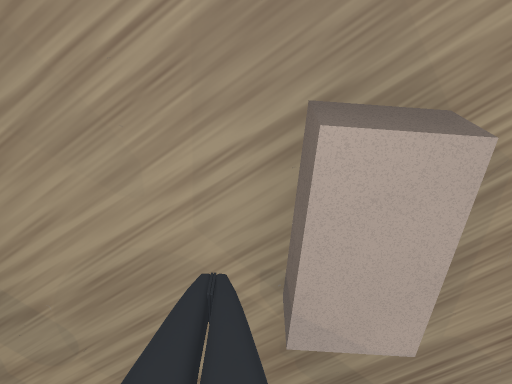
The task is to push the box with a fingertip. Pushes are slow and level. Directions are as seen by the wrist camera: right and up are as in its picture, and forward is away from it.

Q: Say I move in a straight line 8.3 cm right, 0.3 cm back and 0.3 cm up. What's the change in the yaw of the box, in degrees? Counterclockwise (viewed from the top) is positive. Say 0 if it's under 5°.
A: 36
